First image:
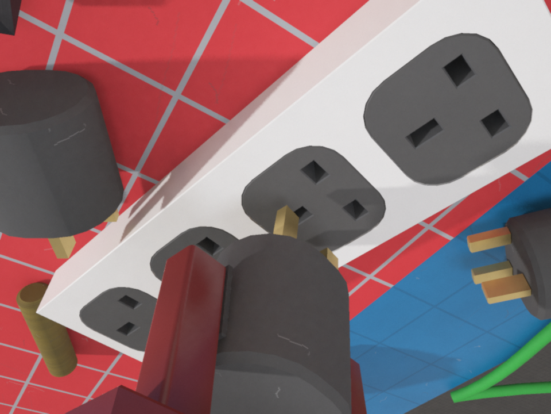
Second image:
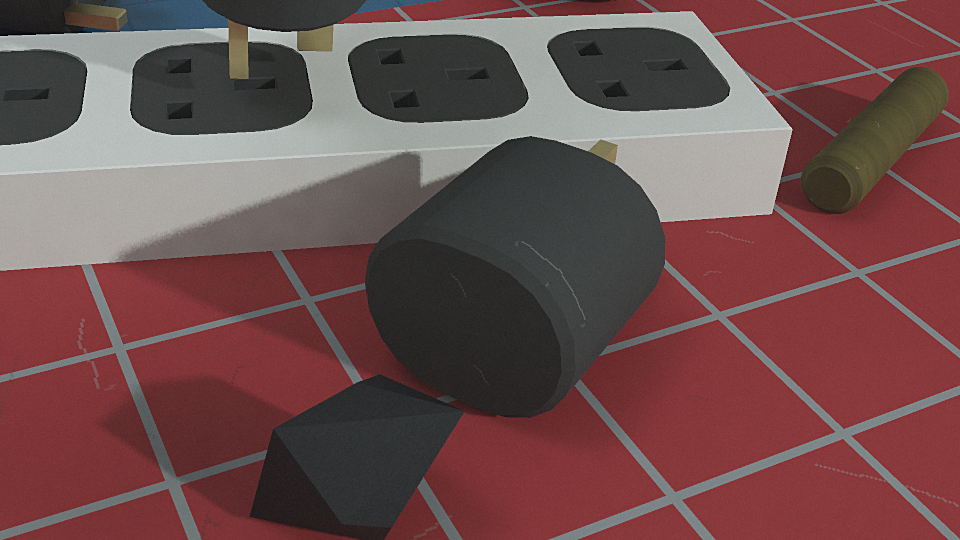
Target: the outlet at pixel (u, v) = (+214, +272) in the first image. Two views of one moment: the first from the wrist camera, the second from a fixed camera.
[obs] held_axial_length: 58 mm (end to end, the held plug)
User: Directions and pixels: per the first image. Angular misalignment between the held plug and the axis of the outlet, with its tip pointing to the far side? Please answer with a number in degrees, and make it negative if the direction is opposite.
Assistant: +3

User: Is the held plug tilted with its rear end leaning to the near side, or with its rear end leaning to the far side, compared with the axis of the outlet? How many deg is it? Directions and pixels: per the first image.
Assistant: 3° to the near side

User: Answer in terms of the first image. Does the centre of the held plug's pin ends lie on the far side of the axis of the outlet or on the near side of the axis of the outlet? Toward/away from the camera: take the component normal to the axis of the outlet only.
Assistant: near side

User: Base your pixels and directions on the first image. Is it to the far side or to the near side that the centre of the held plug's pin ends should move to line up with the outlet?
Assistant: far side

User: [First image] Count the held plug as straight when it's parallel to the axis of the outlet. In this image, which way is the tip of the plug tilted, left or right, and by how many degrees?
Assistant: Right, 7 degrees

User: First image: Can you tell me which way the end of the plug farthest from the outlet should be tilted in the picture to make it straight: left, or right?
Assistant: Right

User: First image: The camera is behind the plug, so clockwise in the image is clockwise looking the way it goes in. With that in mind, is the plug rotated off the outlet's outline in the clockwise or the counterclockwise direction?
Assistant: It's rotated off in the clockwise direction.

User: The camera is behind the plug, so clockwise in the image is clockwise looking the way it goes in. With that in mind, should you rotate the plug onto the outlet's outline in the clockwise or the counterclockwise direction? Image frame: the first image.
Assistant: Rotate it in the counterclockwise direction.
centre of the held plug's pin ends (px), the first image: (286, 246)
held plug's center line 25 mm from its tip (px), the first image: (279, 303)
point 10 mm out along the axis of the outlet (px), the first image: (211, 292)
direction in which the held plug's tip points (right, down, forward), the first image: [0.11, -0.62, 0.78]
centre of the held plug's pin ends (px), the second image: (281, 46)
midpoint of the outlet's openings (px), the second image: (436, 74)
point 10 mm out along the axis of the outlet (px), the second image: (437, 36)
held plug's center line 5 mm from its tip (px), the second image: (281, 27)
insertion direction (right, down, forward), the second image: [-0.05, 0.81, 0.59]
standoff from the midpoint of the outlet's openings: 8.0 mm
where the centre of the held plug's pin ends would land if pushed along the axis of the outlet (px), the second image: (283, 78)
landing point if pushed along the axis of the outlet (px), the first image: (286, 229)
